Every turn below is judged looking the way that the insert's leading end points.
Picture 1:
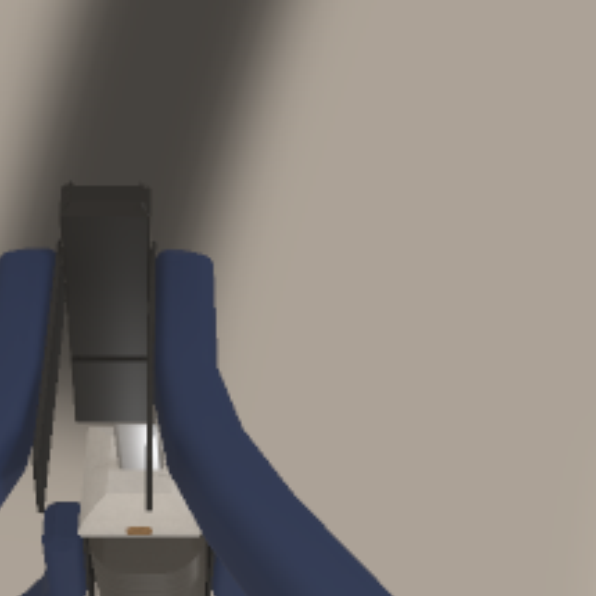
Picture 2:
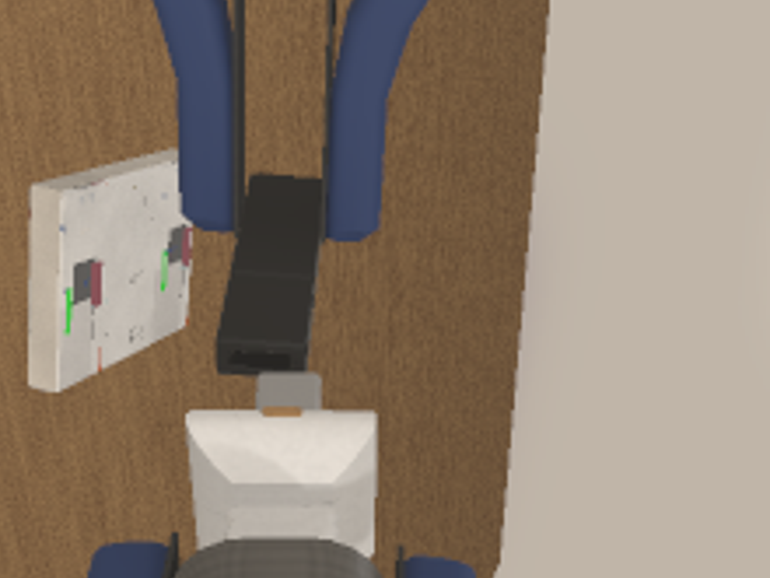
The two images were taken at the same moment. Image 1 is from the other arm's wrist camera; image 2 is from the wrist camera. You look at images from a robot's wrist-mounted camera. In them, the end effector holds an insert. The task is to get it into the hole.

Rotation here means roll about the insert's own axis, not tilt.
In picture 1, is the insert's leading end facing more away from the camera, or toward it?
Toward
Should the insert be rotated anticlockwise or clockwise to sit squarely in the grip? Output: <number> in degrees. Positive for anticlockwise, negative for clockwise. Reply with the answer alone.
-2.0
